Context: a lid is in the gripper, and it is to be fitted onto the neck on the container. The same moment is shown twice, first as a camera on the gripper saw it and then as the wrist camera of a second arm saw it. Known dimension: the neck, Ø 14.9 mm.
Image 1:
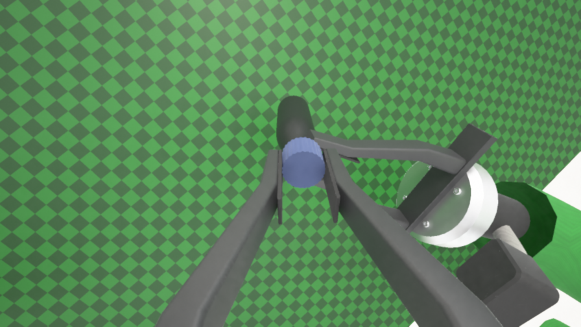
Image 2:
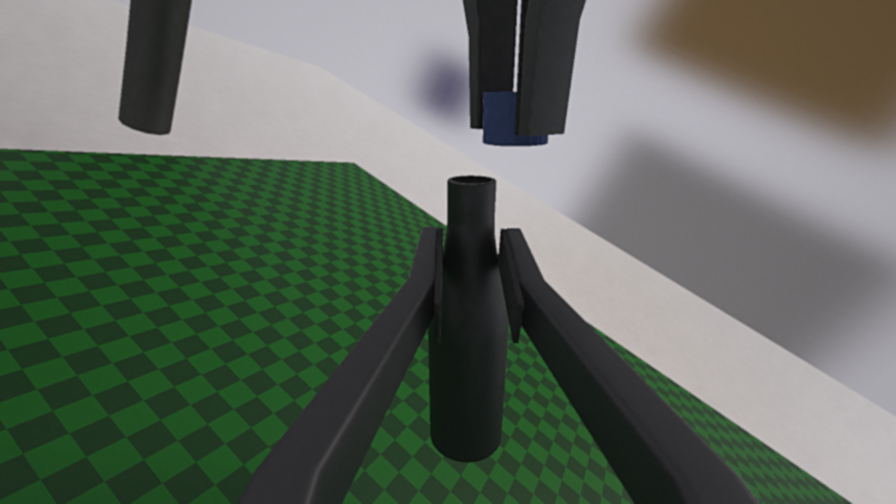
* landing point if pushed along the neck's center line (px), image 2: [512, 176]
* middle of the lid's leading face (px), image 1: [301, 155]
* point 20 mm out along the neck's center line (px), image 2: [473, 108]
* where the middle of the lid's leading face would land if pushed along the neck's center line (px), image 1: [300, 146]
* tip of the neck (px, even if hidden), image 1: [299, 169]
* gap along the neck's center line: 10 mm
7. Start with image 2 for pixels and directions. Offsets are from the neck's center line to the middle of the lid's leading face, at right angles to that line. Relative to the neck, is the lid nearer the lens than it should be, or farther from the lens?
Farther
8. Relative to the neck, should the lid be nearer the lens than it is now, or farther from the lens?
Nearer
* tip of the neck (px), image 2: [471, 179]
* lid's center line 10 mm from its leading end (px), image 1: [303, 165]
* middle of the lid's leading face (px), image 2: [514, 142]
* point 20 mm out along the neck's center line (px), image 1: [301, 190]
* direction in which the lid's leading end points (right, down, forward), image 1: [-0.02, -0.52, 0.85]
